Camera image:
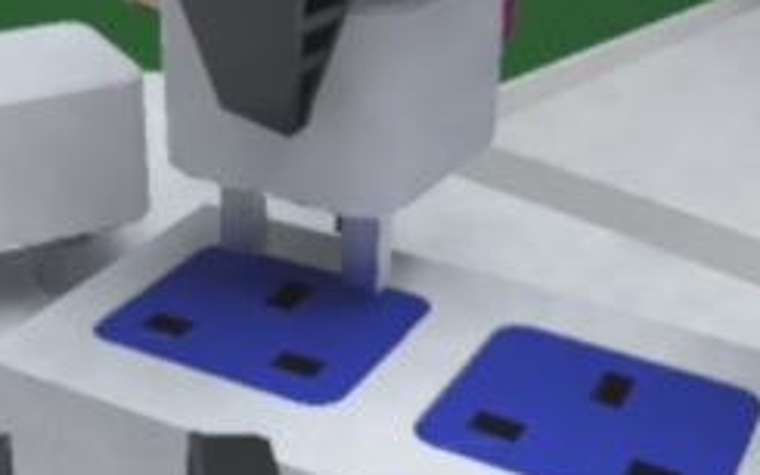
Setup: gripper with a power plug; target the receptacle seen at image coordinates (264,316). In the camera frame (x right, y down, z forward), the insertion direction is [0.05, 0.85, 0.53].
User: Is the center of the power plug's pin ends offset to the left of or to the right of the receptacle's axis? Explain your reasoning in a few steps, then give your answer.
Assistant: Lower end at [333, 245], receptacle at [264, 316]
Gap along the axis ≈ 3.1 mm
Pushed straight in, it lands at [333, 262]
Its miss has a component of 67.9 px to the right
Scale that way ≈ 6.4 px/mm
Offset = 67.9 / 6.4 = 10.6 mm
Answer: right

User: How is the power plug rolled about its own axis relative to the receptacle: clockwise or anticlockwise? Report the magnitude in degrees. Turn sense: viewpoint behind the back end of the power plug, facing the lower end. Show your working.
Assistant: Across its lower end, its midline runs from [260, 224] to [411, 267]
Matched to the receptacle, that would run from [258, 226] to [413, 265]
So it's rolled about 2° clockwise
Answer: clockwise, 2°

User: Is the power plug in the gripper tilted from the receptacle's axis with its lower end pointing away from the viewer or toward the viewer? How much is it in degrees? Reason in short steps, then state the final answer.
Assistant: Lower end at [333, 245]
30 mm back along its center line: [336, 67]
If it were straight, that would be at [336, 67]
The difference has a component of 0.0 px away from the viewer
At about 2.04 px/mm, that's 0.0 / 2.04 = 0.0 mm
Its back end leans asin(0.0 / 30) = 0° that way
Answer: 0°

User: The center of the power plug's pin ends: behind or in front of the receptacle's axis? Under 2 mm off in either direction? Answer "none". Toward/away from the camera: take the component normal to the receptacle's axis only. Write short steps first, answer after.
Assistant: Lower end at [333, 245], receptacle at [264, 316]
Gap along the axis ≈ 3.1 mm
Pushed straight in, it lands at [333, 262]
Its miss has a component of 54.6 px away from the viewer
Scale that way ≈ 3.01 px/mm
Offset = 54.6 / 3.01 = 18.1 mm
Answer: behind
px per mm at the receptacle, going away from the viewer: 3.3
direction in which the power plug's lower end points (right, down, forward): [0.05, 0.85, 0.53]
